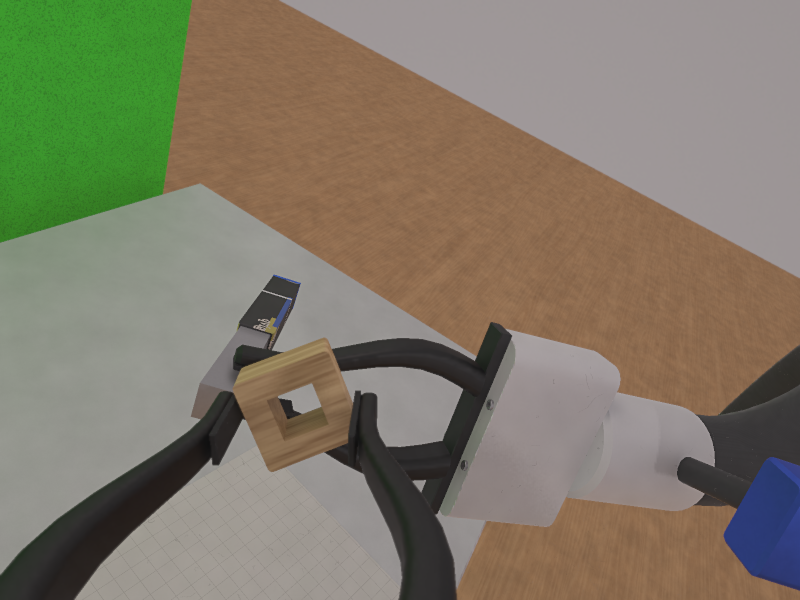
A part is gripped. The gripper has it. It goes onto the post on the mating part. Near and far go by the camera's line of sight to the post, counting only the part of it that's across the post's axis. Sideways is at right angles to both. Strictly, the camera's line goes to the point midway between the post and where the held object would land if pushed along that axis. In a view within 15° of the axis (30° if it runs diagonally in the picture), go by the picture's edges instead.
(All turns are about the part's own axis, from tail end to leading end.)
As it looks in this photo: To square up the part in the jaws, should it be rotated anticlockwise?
no
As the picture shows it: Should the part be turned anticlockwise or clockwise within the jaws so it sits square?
clockwise
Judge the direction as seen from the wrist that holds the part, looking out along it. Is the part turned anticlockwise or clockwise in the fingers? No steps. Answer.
anticlockwise
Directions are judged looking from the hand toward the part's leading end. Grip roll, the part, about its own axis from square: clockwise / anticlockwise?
anticlockwise
